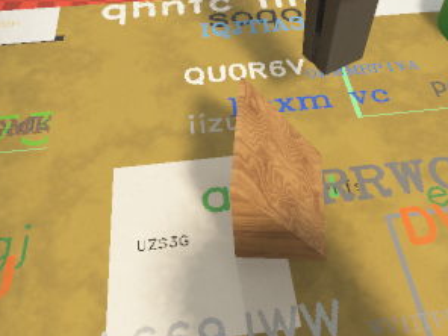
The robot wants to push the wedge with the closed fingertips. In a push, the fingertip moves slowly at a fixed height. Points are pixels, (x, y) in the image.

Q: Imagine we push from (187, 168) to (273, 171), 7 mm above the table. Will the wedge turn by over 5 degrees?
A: Yes
